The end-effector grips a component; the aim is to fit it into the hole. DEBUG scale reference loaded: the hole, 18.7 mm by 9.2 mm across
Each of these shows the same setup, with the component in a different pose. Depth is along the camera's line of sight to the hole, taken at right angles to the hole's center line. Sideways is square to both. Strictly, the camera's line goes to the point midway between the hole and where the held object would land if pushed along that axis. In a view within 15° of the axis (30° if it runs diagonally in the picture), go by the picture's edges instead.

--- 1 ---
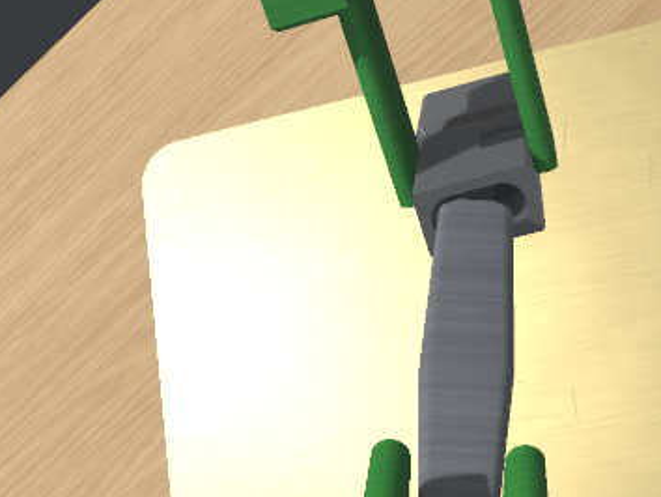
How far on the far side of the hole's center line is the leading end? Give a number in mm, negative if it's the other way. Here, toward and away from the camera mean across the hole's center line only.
-2.5
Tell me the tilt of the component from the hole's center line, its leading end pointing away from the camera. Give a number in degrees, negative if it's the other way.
-2
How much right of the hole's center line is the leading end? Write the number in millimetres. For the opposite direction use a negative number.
-0.6
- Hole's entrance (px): [479, 212]

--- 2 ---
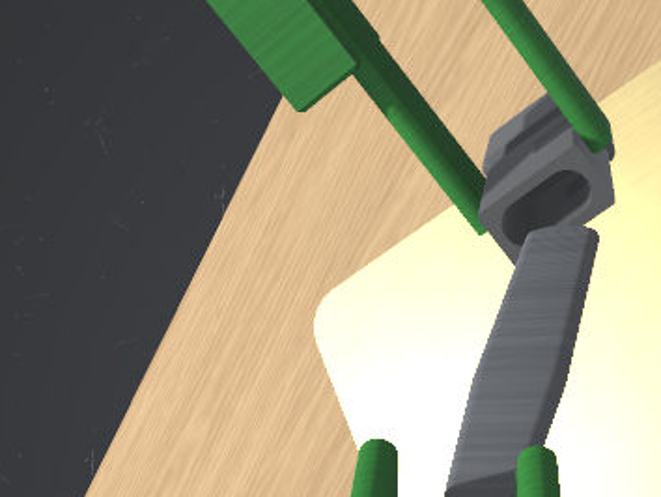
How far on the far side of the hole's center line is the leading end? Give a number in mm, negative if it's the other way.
3.7
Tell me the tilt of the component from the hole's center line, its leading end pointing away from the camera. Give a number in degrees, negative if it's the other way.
-4
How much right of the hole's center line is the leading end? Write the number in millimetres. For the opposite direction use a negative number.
3.6
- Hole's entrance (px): [546, 208]

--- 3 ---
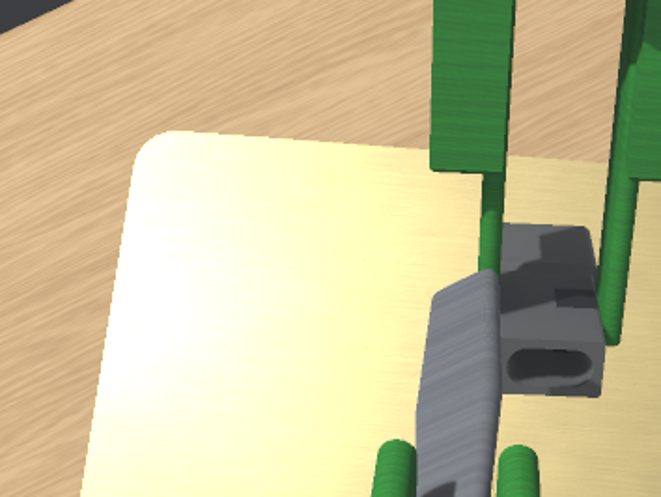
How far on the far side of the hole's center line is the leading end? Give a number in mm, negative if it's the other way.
-27.2
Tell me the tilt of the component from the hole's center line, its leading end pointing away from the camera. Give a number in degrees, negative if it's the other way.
7
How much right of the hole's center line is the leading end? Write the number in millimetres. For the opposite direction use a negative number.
-16.5
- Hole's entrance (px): [549, 368]

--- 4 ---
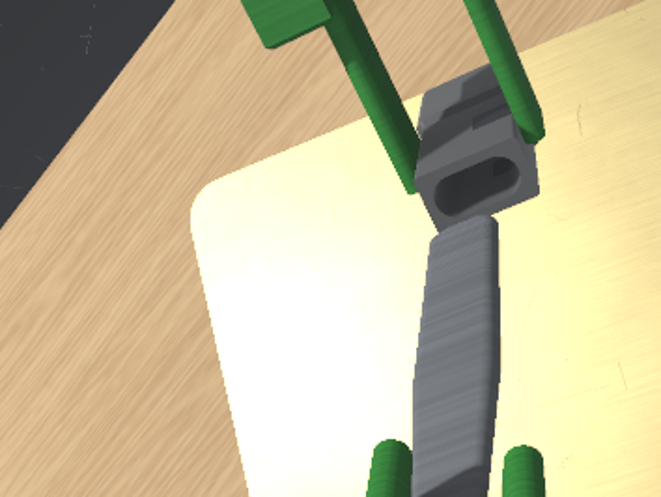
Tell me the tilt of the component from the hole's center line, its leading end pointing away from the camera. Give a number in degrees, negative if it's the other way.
0
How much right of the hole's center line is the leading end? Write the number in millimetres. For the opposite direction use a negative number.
-2.2
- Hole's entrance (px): [476, 187]

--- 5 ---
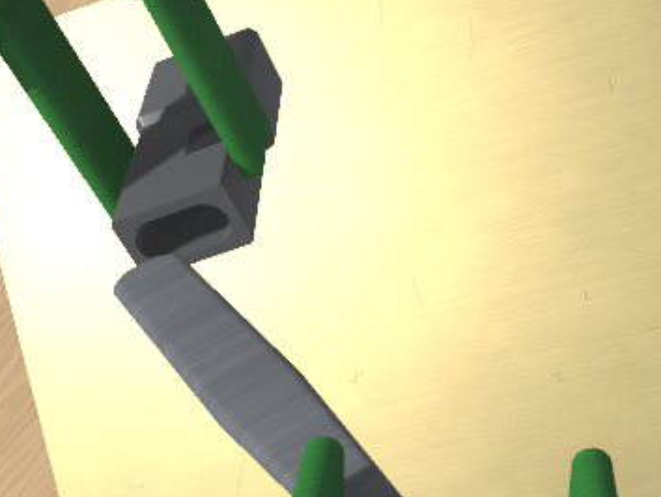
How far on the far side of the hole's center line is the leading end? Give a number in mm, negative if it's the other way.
4.0
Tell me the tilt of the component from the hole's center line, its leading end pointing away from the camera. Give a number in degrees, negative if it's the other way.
23
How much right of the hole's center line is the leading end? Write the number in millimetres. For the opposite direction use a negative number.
-5.2
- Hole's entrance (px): [182, 233]

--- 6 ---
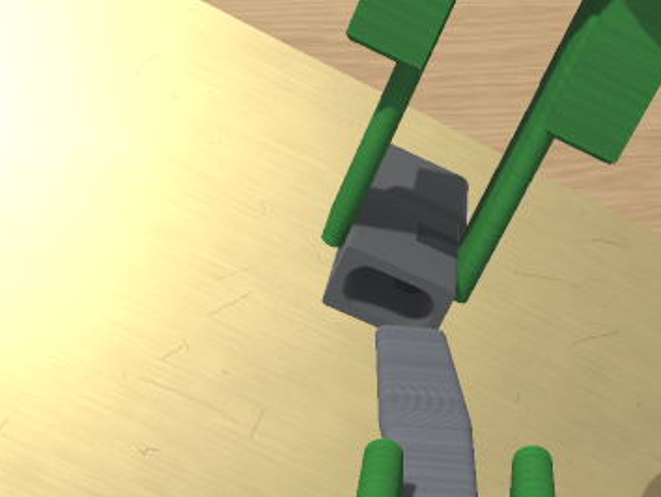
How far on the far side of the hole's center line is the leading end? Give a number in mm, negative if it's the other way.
5.5
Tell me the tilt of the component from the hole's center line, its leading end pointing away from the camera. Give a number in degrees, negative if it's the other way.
14
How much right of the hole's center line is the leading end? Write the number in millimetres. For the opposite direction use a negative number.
5.2
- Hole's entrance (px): [388, 298]

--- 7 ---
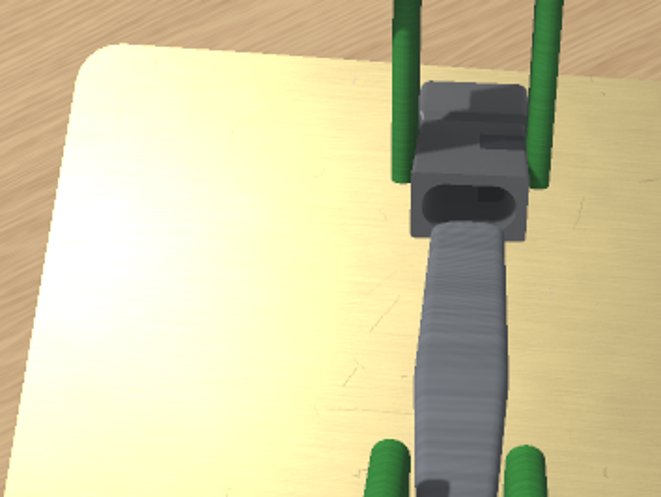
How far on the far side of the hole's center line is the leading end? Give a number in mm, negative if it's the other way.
0.0
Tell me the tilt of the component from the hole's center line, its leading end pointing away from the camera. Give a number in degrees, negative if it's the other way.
0
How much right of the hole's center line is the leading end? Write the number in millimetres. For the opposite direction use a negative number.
0.0
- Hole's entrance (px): [469, 207]

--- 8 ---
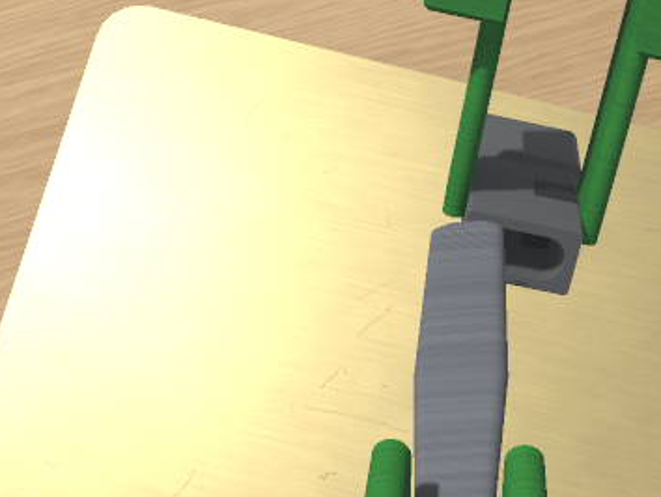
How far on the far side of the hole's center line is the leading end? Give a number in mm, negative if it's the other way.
-7.6
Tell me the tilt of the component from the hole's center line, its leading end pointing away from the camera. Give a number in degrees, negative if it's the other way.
0
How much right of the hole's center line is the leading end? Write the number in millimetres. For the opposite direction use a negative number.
-10.0
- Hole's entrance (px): [518, 253]
